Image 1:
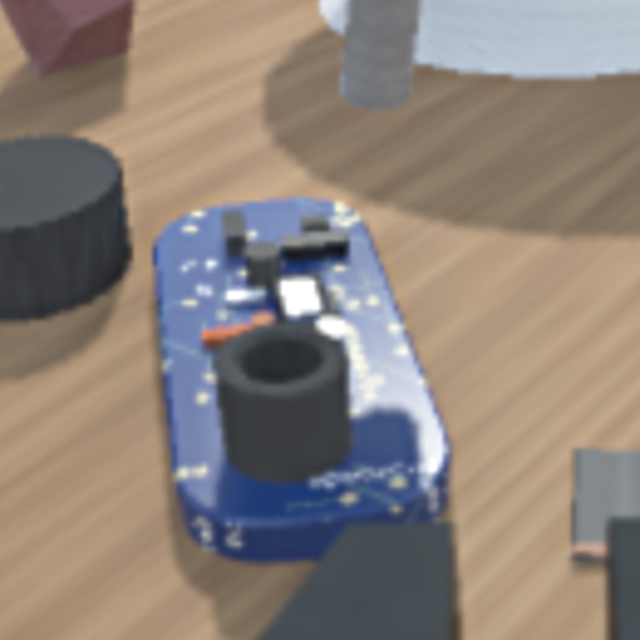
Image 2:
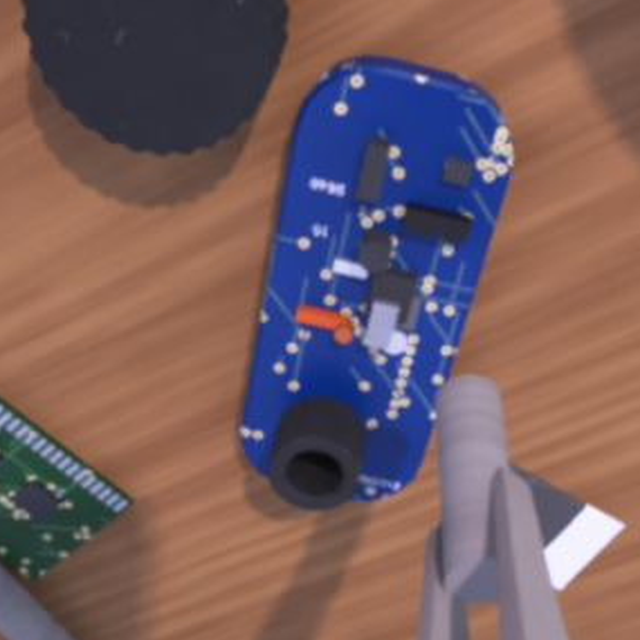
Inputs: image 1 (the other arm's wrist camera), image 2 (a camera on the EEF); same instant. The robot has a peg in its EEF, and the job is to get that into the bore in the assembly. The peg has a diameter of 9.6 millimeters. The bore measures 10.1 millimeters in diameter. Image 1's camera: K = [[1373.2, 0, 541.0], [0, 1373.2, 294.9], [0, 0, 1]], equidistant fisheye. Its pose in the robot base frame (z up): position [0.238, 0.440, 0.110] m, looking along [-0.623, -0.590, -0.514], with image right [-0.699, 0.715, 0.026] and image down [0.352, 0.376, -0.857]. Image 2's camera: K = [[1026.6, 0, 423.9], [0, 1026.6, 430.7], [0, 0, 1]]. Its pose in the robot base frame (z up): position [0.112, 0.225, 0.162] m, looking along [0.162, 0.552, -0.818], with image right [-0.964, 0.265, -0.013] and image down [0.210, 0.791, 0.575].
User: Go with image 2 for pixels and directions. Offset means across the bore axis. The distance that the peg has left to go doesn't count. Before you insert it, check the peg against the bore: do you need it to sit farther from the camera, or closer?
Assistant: Farther

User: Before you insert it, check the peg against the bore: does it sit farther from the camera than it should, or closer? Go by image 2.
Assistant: Closer

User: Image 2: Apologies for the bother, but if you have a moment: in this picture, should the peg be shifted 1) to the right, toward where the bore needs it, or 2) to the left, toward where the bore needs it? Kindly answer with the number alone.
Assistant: 2

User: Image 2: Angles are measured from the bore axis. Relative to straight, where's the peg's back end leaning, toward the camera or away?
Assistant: It's leaning away from the camera.

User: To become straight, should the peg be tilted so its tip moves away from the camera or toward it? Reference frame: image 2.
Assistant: It should be tilted so its tip moves away from the camera.

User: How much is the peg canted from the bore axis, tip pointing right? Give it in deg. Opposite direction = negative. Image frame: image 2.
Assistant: -4

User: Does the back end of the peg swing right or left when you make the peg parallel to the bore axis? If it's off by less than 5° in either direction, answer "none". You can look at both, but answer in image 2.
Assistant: none
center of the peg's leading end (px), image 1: (374, 91)
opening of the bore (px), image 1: (280, 356)
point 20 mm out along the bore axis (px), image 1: (267, 206)
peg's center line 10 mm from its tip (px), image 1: (381, 27)
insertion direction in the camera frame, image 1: [-0.03, 0.86, 0.51]
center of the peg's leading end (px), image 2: (467, 399)
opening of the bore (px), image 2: (314, 476)
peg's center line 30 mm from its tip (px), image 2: (482, 568)
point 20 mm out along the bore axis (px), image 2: (301, 553)
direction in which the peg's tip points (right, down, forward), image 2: [-0.03, -0.72, 0.69]
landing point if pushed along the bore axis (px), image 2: (464, 335)
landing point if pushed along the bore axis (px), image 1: (378, 211)
